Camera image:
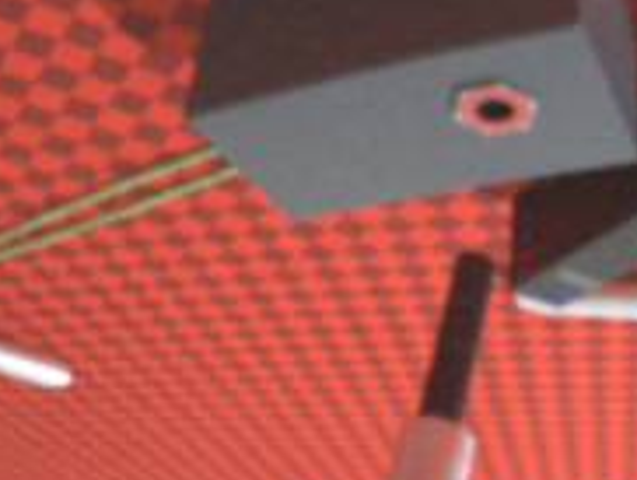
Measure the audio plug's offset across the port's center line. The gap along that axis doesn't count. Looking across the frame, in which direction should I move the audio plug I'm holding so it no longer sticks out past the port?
To the right.
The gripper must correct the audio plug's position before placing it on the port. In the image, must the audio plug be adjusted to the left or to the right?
To the right
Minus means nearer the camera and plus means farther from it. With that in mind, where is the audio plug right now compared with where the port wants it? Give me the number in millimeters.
-3 mm
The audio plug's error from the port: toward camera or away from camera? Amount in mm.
Toward camera, 3 mm.
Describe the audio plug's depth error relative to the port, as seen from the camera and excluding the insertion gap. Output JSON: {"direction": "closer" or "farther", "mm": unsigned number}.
{"direction": "closer", "mm": 3}
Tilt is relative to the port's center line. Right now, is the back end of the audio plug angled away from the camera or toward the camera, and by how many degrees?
Toward the camera, 8.4 degrees
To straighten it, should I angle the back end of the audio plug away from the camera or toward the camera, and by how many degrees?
Away from the camera, 8.4 degrees
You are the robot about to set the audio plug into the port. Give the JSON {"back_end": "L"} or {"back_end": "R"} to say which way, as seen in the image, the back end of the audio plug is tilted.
{"back_end": "L"}
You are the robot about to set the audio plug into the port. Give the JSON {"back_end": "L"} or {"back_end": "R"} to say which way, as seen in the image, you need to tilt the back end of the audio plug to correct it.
{"back_end": "R"}
